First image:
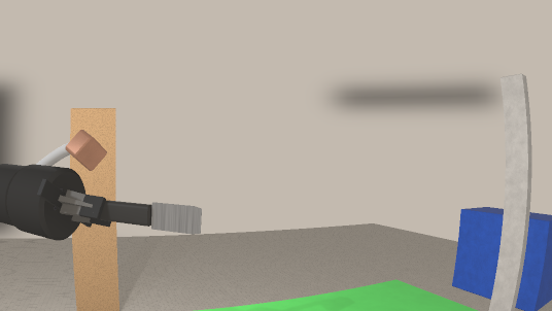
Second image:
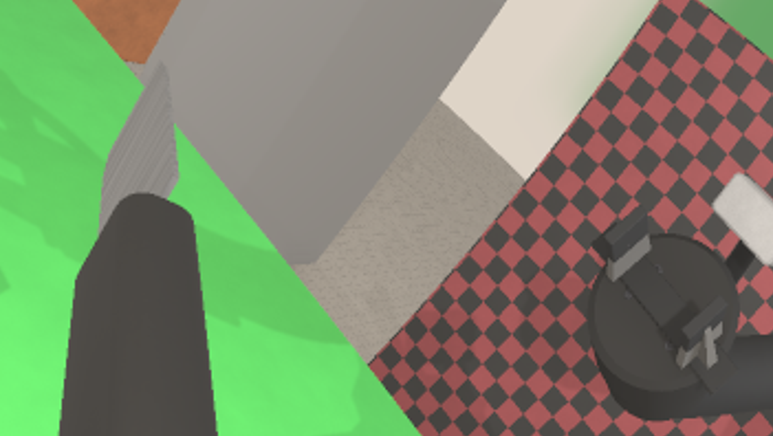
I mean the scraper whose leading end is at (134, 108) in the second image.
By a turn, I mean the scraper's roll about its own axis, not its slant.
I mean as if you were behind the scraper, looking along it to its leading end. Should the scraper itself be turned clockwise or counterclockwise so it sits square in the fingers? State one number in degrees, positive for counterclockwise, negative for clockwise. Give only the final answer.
27
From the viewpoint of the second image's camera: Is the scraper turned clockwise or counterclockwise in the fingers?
Clockwise
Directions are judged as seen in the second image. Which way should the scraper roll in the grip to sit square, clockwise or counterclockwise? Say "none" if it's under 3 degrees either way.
Counterclockwise
